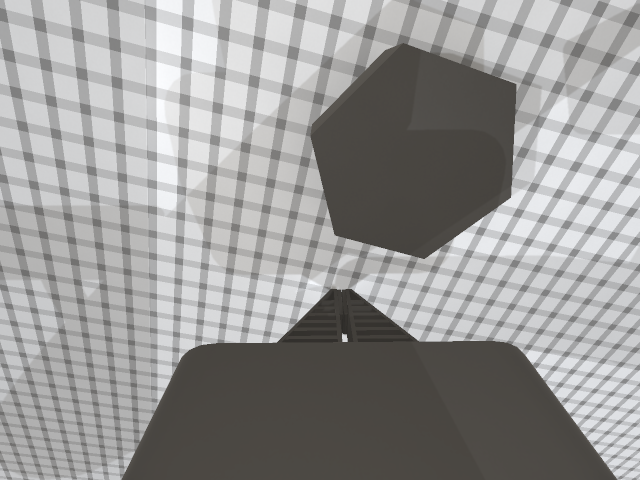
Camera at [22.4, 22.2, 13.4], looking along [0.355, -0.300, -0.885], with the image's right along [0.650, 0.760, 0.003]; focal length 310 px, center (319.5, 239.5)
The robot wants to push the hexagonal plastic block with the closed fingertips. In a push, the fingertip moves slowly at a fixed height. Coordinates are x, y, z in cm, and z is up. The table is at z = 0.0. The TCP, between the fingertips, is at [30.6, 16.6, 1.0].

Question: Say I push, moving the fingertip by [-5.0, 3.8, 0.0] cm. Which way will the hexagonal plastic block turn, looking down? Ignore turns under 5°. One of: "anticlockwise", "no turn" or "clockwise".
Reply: clockwise
